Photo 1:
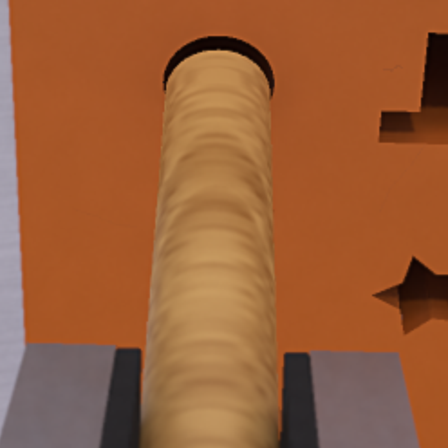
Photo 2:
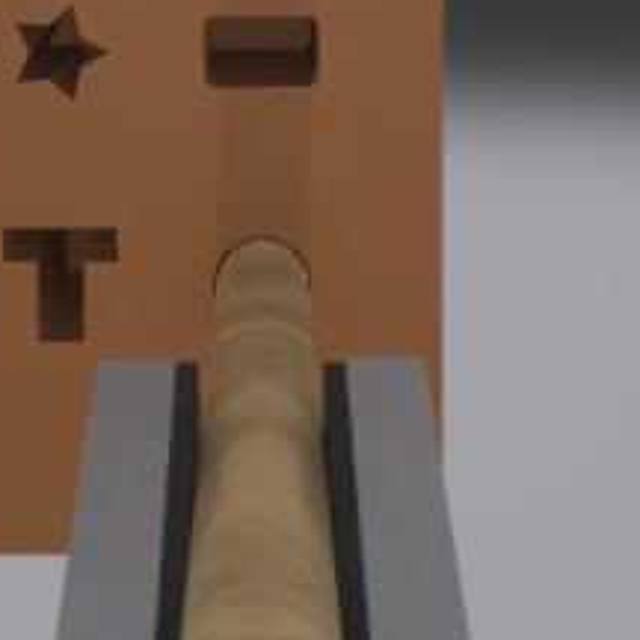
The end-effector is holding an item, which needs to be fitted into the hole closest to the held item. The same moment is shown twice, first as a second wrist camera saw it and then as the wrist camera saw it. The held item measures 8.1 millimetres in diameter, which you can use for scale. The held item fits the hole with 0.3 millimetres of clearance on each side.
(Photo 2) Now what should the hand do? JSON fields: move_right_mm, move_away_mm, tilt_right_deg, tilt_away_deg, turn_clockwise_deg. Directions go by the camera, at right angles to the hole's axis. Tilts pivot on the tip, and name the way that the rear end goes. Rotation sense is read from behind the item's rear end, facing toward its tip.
{"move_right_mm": -0.1, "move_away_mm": 0.3, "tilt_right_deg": 0, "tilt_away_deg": 0, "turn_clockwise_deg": 0}

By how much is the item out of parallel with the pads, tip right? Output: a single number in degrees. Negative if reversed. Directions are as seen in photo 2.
+0.3
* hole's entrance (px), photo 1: (218, 83)
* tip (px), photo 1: (217, 94)
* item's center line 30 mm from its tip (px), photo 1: (210, 366)
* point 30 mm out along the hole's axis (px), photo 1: (210, 348)
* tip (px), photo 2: (262, 285)
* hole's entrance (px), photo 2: (262, 284)
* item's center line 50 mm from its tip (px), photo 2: (261, 543)
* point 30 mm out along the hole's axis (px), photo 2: (262, 412)
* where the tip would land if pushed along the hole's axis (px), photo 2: (262, 281)
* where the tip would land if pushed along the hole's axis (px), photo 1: (218, 86)

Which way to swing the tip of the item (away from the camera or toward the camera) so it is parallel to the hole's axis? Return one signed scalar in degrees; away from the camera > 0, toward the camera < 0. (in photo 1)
+0.3
